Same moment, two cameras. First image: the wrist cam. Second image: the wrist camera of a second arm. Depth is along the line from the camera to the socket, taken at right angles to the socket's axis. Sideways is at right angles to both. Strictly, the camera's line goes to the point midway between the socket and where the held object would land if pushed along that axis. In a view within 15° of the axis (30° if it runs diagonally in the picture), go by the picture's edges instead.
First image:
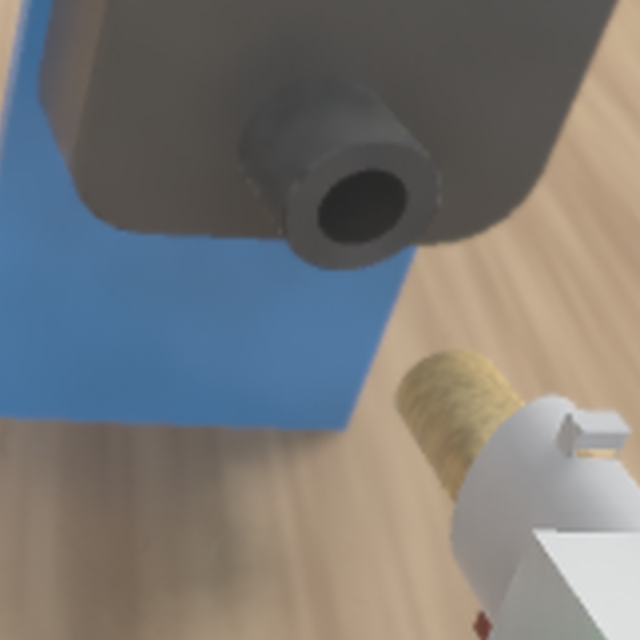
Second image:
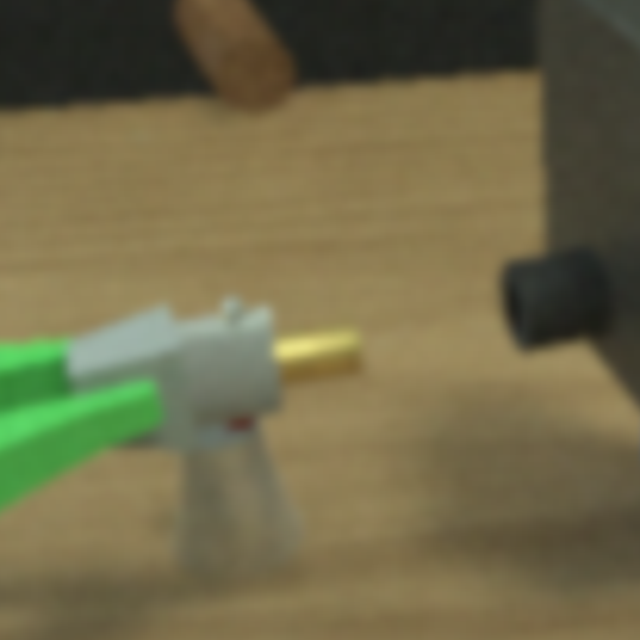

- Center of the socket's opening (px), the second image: (513, 308)
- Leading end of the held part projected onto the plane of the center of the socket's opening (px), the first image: (332, 229)
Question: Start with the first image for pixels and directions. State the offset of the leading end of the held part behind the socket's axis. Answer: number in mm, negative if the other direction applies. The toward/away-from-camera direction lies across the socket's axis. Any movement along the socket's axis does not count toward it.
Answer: 0.4
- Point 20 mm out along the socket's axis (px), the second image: (391, 332)
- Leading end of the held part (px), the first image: (445, 388)
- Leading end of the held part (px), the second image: (356, 347)
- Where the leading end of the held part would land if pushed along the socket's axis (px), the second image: (509, 316)
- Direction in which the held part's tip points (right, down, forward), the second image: [0.96, -0.18, 0.23]
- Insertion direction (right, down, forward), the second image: [0.94, -0.22, 0.25]
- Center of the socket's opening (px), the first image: (362, 207)
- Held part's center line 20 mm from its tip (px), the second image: (228, 369)
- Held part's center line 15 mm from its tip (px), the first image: (527, 510)
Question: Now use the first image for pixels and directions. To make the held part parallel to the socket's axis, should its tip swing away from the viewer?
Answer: No
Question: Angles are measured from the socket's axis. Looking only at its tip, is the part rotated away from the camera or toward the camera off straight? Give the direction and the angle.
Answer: Away from the camera, 2°
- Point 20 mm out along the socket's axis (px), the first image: (452, 327)
